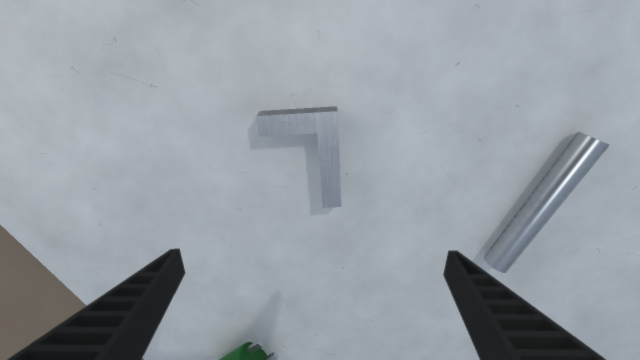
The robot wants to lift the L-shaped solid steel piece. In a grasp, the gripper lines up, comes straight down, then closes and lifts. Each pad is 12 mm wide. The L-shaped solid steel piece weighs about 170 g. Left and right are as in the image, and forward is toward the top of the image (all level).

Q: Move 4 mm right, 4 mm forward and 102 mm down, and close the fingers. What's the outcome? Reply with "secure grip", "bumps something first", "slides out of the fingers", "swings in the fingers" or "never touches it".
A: never touches it
